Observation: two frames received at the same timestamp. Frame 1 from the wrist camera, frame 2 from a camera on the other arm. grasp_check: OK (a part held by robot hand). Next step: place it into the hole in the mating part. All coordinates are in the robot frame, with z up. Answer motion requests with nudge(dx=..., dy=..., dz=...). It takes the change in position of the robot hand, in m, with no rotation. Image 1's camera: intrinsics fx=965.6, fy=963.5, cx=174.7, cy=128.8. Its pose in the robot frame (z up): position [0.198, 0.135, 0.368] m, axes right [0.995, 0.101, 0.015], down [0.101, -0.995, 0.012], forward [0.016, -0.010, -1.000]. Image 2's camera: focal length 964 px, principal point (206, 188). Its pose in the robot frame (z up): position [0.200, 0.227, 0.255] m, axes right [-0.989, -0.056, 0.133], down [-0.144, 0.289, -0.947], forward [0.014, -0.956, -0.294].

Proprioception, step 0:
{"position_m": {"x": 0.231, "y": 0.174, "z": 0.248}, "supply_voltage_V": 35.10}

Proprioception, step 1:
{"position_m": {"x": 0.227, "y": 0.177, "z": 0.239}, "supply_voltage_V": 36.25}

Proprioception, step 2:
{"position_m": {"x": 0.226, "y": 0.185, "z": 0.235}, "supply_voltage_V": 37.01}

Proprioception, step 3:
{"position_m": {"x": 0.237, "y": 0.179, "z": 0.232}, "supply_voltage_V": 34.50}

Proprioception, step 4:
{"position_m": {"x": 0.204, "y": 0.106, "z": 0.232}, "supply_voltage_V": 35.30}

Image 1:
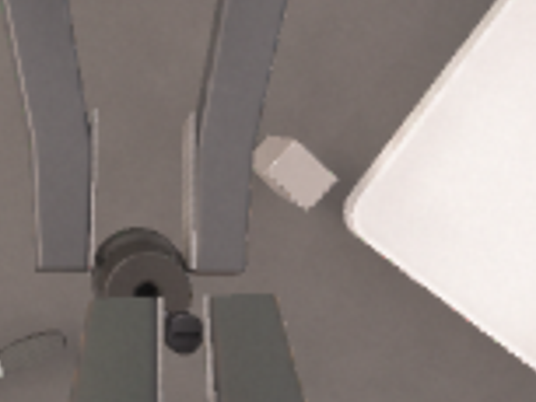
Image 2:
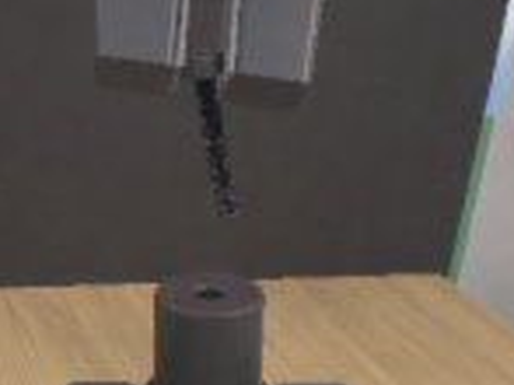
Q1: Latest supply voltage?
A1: 35.30 V

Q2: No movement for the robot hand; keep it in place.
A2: nudge(dx=0.000, dy=0.000, dz=0.000)
